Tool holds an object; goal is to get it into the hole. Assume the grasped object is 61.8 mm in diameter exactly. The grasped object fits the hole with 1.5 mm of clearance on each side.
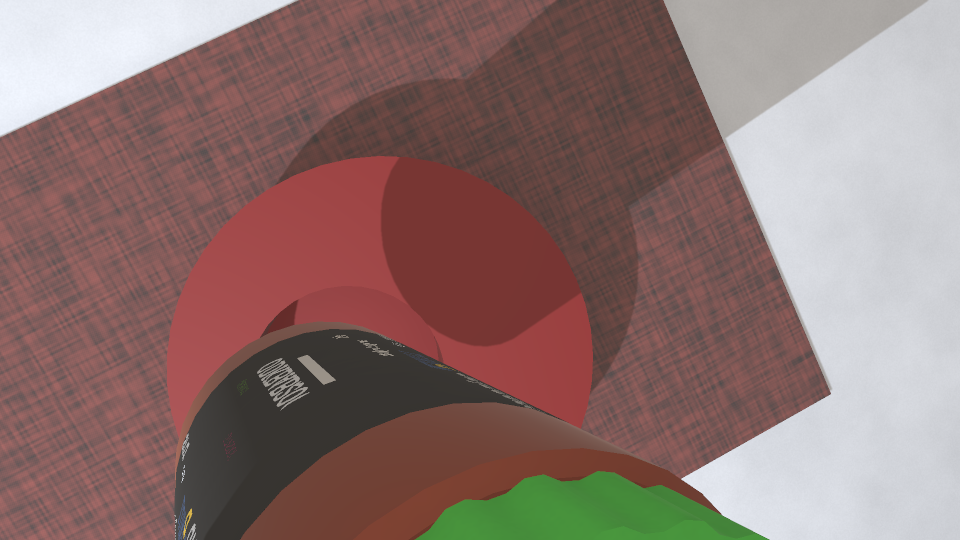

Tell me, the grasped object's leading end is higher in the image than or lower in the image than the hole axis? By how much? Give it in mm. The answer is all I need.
higher, 1 mm

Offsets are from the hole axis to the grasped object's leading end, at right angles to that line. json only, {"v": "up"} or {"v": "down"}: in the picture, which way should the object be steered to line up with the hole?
{"v": "down"}

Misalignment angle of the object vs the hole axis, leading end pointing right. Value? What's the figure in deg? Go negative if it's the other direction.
-15.3

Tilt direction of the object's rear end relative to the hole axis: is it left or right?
right

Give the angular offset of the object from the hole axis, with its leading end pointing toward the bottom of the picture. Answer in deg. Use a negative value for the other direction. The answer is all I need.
1.9

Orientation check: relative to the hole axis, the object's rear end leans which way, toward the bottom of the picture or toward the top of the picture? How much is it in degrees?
up, 1.9°
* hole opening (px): [348, 382]
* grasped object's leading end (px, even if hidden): [318, 451]
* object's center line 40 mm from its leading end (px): [361, 514]
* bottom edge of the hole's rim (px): [350, 476]
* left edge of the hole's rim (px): [248, 386]
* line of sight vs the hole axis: 14.2°
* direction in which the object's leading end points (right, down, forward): [-0.41, -0.05, 0.91]

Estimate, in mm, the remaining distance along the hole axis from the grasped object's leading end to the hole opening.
Can't tell exactly from nearly end-on: probably 64 to 89 mm. A side view would help.
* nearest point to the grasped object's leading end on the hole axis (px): [337, 454]
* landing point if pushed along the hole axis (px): [335, 380]
